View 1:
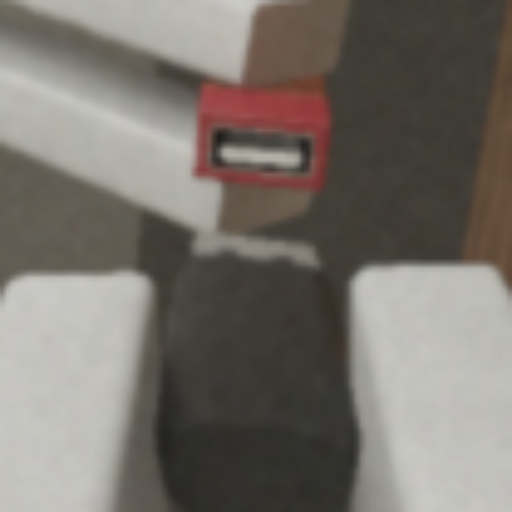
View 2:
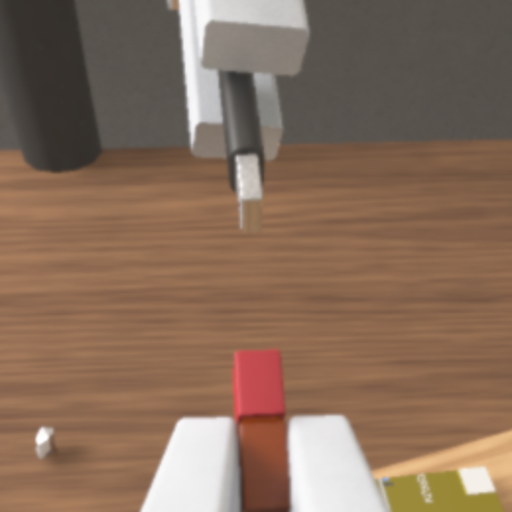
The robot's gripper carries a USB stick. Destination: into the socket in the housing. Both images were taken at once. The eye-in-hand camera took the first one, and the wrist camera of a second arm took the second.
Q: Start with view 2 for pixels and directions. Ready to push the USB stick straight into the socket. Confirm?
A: Not yet. Tilt the USB stick's tail end 2° right, pivoting on its tip. Roll it 2° counterclockwise, as seen from its tail end. Move the USB stick 2 mm left. Then push it straight in.
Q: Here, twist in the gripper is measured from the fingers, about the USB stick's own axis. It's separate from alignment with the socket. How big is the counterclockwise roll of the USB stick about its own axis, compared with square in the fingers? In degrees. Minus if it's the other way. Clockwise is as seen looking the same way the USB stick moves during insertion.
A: -9
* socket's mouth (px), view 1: x=261, y=151
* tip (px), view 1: x=253, y=259
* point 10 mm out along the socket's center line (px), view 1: x=261, y=174
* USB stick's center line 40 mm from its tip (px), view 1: x=257, y=418
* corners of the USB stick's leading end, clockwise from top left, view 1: x=196, y=230, x=315, y=245, x=308, y=287, x=191, y=272
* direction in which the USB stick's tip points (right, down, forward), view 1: [-0.01, -0.30, 0.95]
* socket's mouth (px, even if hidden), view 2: x=255, y=366
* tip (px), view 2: x=252, y=217
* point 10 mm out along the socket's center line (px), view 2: x=252, y=322
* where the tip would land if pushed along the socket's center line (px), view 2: x=262, y=365
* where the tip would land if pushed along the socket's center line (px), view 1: x=255, y=162
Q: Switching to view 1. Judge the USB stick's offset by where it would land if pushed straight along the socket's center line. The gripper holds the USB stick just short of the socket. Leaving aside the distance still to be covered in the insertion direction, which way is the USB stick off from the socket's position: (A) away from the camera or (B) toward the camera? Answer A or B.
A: A
